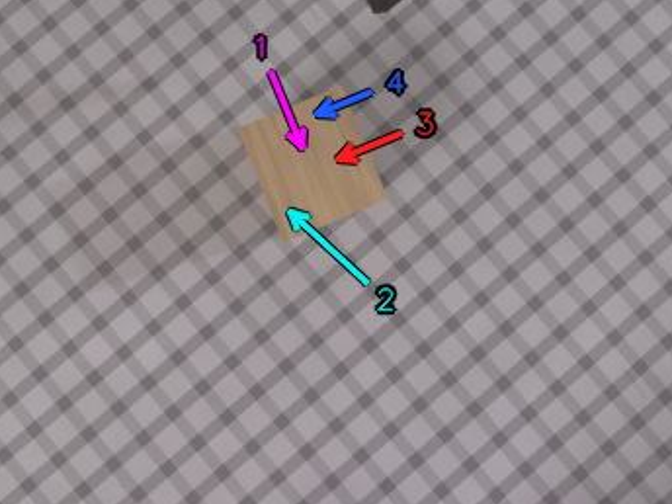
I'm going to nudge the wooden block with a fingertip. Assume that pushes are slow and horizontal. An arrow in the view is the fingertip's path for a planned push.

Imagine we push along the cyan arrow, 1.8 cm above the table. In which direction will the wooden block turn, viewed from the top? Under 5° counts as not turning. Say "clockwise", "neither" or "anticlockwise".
clockwise
